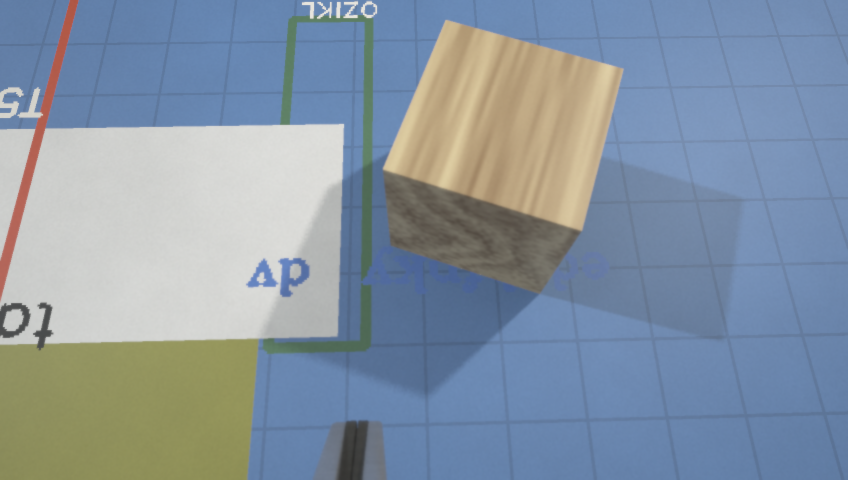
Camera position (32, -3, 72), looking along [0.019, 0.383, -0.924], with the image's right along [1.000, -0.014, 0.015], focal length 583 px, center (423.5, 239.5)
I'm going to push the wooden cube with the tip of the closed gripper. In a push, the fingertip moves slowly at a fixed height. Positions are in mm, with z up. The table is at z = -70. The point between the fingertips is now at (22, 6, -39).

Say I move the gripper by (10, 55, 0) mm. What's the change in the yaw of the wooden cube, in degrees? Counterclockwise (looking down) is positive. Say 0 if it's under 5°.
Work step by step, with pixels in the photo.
The push goes from (358, 431) to (412, 166).
In the photo, it goes mostly up.
The center of mass is at (495, 165). Projected to the push's height, it's at (501, 142).
The push's line passes left of the center of mass.
Pushing up, left of the center of mass, turns it clockwise.
Answer: -15
